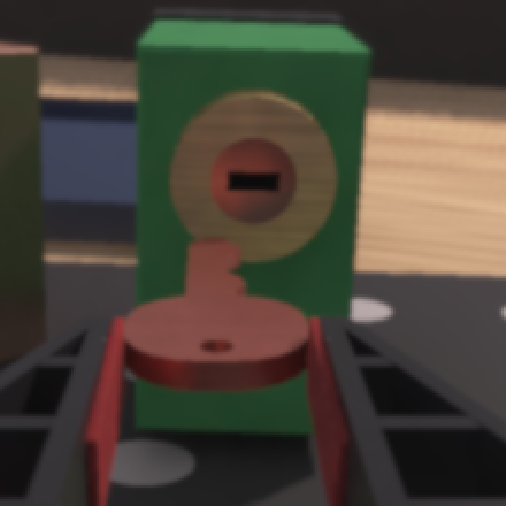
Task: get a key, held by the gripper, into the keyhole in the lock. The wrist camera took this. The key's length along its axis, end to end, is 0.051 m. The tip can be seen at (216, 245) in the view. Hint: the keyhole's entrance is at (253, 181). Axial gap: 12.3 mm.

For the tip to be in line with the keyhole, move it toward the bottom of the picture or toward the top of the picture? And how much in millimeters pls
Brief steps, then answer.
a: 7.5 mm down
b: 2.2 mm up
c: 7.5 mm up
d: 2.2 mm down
Tip at (216, 245), keyhole at (253, 181)
Gap along the axis ≈ 12.3 mm
Pushed straight in, it lands at (217, 226)
Its miss has a component of 44.8 px toward the bottom of the picture
Scale that way ≈ 6.01 px/mm
Offset = 44.8 / 6.01 = 7.5 mm
=> c

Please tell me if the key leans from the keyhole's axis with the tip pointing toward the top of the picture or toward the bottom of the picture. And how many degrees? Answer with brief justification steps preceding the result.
Tip at (216, 245)
50 mm back along its center line: (216, 372)
If it were straight, that would be at (212, 357)
The difference has a component of 14.3 px toward the bottom of the picture
At about 8.18 px/mm, that's 14.3 / 8.18 = 1.7 mm
Its back end leans asin(1.7 / 50) = 2° that way, so its tip points toward the top of the picture
=> Up, 2°
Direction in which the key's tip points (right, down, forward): [0.00, -0.40, 0.92]
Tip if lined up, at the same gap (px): (255, 197)
